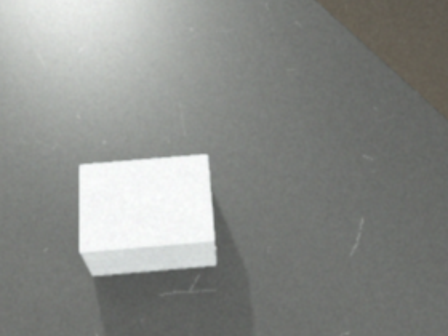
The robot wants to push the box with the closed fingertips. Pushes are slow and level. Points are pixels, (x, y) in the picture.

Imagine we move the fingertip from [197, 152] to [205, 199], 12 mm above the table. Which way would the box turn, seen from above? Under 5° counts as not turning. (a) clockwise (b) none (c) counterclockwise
a
